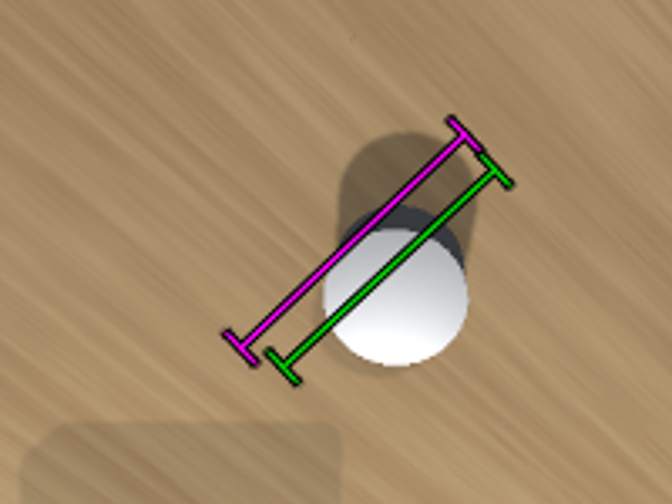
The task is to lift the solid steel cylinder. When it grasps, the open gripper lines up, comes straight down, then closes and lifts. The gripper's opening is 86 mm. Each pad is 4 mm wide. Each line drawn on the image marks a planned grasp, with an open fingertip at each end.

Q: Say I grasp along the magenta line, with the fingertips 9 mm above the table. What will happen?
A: A finger catches its edge, and pushes it aside.
